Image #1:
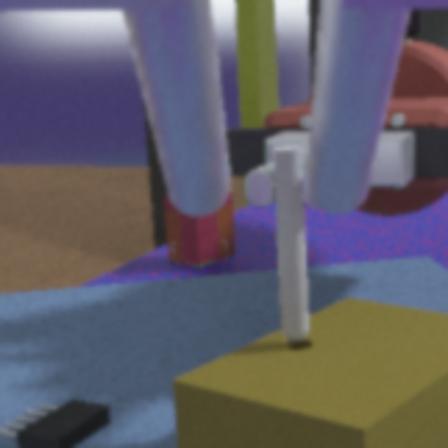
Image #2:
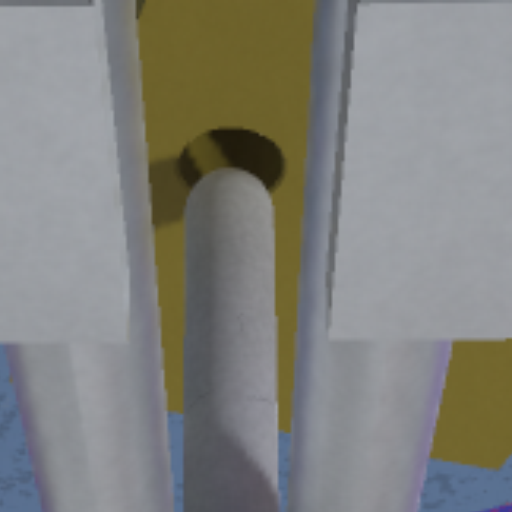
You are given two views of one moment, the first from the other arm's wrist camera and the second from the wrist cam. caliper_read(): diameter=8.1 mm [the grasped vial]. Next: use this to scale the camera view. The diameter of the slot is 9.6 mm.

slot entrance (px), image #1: (296, 344)
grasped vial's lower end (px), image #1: (295, 340)
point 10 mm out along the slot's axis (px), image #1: (295, 312)
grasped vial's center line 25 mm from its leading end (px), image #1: (292, 258)
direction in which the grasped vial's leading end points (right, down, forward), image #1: [0.05, 0.97, 0.23]
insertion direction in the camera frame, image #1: [0.04, 0.97, 0.23]
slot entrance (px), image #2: (230, 168)
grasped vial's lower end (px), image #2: (229, 180)
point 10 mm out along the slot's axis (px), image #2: (231, 257)
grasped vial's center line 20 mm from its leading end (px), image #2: (230, 363)
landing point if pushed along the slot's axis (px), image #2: (229, 168)
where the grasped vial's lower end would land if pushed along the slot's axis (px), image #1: (295, 344)
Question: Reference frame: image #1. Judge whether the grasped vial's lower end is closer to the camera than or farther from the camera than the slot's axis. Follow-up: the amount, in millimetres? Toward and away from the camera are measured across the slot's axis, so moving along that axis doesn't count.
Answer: 0.0 mm
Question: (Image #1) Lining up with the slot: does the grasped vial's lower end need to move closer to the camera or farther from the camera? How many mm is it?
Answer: 0.0 mm
